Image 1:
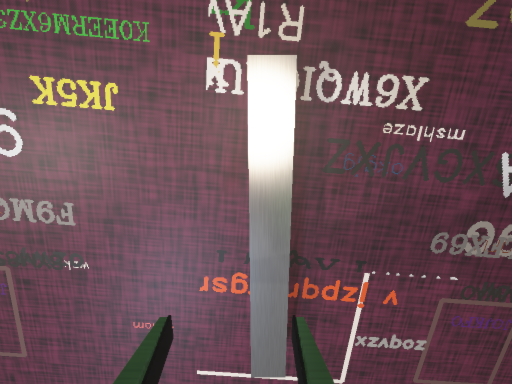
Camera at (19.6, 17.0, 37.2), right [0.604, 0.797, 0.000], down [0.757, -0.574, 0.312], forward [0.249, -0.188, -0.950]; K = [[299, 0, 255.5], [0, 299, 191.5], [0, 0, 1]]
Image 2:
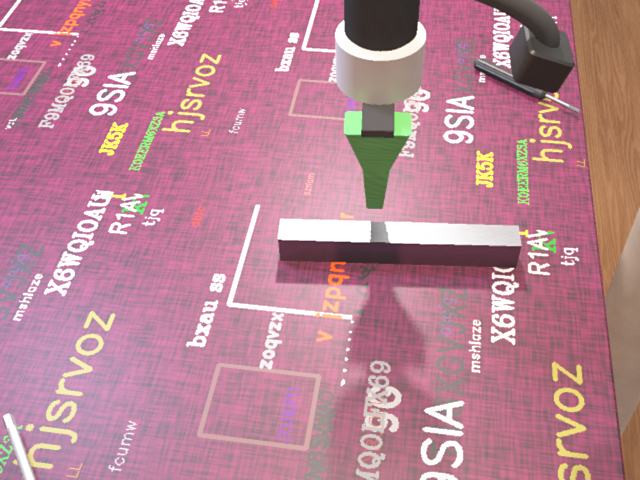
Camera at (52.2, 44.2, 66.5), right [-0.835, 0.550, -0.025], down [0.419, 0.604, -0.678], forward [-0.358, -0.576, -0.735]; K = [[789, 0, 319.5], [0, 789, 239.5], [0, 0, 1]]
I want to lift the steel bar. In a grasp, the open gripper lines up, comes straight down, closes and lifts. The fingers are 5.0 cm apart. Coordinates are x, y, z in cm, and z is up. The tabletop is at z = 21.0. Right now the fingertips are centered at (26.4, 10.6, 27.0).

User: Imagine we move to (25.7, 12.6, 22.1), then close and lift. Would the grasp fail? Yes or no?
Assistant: No

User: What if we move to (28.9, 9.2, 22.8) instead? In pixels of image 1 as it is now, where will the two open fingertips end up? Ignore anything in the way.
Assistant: (202, 312) and (288, 312)

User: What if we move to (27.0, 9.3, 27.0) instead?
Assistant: (159, 349) and (275, 349)

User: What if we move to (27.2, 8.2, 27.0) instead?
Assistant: (143, 365) and (256, 365)
